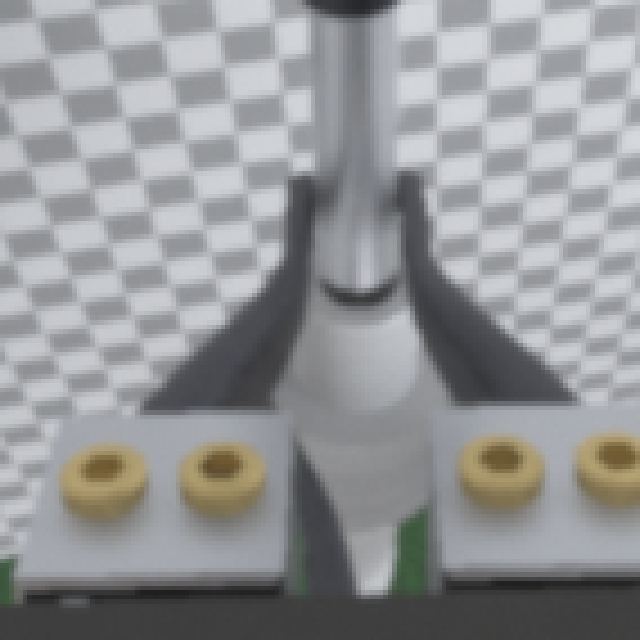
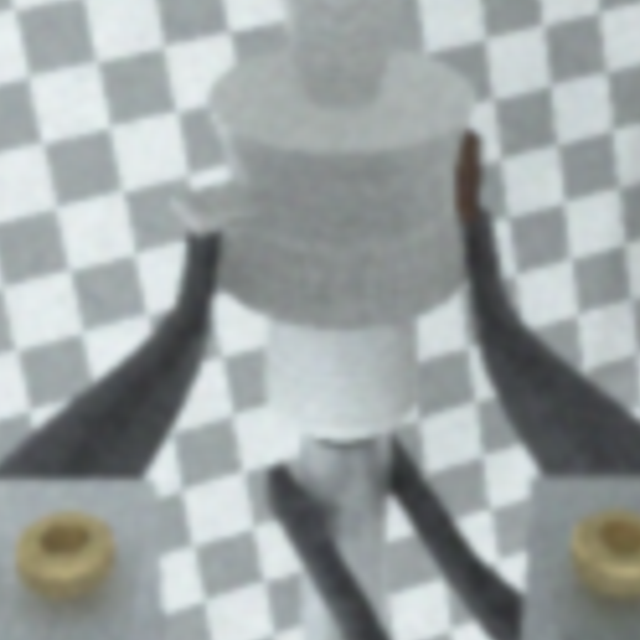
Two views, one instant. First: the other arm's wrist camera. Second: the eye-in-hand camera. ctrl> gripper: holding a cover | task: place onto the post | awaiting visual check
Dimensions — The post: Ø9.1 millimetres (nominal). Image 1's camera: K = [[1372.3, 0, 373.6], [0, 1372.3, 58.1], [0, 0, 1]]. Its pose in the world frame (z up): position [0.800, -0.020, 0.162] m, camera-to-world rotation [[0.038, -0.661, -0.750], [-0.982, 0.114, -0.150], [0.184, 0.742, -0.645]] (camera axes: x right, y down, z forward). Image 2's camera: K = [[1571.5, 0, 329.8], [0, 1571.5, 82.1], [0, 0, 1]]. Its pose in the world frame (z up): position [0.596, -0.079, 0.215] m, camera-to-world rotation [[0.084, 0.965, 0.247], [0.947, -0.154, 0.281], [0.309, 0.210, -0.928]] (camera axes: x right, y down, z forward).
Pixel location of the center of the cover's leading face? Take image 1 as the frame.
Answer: (359, 277)
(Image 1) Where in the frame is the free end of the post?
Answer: (357, 261)
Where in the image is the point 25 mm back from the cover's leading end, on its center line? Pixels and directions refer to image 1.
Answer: (354, 412)
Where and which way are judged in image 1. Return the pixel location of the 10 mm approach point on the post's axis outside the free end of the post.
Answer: (358, 323)
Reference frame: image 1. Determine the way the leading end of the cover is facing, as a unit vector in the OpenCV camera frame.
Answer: [0.03, -0.78, -0.62]
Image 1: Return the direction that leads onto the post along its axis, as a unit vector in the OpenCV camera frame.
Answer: [-0.01, -0.82, -0.57]
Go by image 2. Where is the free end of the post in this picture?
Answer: (343, 418)
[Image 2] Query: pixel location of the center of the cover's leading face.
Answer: (341, 396)
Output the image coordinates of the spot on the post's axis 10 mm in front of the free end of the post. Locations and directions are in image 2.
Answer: (343, 336)
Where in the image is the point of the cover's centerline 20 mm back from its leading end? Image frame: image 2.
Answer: (341, 218)
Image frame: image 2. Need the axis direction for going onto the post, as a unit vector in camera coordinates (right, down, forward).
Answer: [0.01, 0.89, 0.46]
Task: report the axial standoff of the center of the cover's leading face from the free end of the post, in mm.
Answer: 2.6
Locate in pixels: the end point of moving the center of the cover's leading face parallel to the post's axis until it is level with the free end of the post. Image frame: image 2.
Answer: (341, 417)
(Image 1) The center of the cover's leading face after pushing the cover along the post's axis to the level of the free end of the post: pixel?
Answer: (358, 260)
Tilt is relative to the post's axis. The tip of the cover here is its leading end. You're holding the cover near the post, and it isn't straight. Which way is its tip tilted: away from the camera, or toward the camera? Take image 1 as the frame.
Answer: toward
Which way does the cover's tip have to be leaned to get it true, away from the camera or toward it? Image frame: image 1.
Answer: Away
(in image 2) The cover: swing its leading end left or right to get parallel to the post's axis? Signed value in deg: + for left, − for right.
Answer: 0
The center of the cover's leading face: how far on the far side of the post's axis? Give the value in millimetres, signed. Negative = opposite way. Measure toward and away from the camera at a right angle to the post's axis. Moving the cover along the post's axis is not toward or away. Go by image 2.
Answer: +0.1
